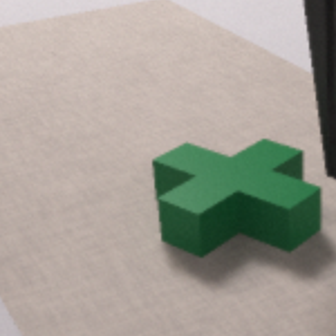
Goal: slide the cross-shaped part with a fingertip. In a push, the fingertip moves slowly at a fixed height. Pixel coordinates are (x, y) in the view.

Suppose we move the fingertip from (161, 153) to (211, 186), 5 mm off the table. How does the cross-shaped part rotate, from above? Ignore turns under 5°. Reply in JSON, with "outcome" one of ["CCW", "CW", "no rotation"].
{"outcome": "no rotation"}
